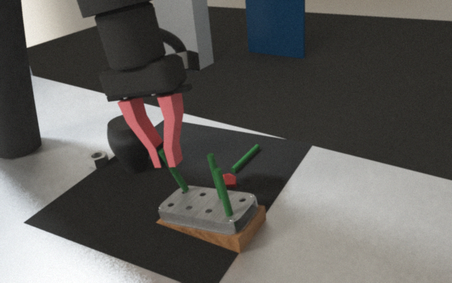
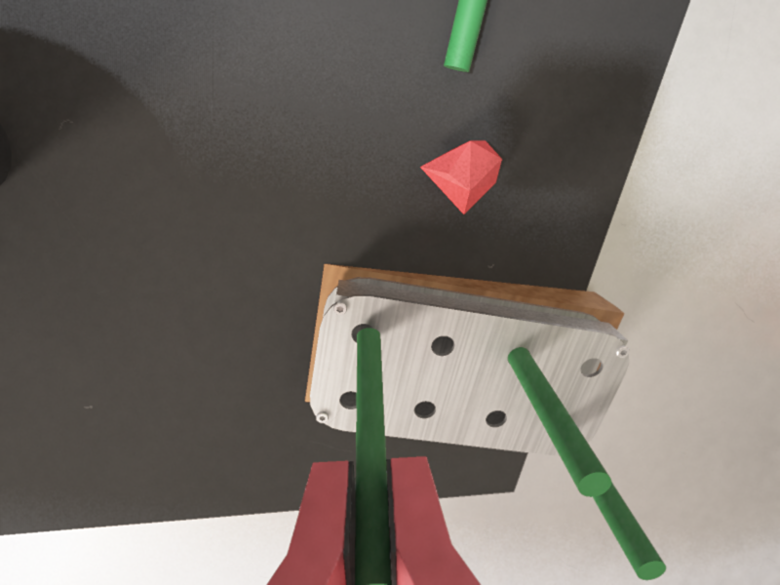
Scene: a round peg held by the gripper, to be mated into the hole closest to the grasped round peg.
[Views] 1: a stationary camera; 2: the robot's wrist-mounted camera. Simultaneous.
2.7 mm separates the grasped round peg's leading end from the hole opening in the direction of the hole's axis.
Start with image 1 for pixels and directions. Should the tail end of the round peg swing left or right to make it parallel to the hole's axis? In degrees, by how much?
right, 11°

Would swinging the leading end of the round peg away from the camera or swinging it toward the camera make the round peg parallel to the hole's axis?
toward
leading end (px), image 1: (186, 189)
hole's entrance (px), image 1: (184, 191)
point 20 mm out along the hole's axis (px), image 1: (180, 177)
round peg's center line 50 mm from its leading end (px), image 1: (168, 162)
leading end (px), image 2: (368, 335)
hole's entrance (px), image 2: (363, 334)
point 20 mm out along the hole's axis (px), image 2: (362, 368)
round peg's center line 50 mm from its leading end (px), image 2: (371, 495)
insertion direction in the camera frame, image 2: [-0.04, -0.40, 0.91]
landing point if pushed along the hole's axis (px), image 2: (368, 331)
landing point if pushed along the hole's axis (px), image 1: (186, 191)
